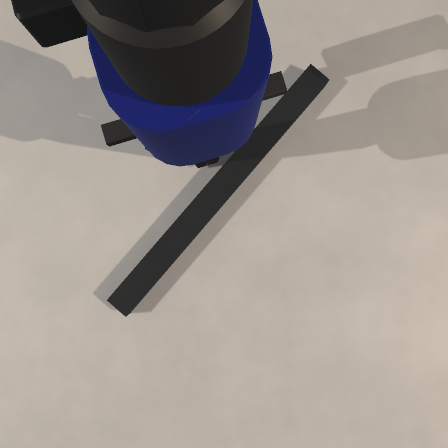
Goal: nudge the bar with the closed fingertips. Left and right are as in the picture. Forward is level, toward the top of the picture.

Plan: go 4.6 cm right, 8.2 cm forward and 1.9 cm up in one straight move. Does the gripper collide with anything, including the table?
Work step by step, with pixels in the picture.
Path of the gripper's tip: (204, 154) to (262, 45)
Height above the table: 0.6 cm to 2.5 cm
Nothing is in the way.
Answer: No.
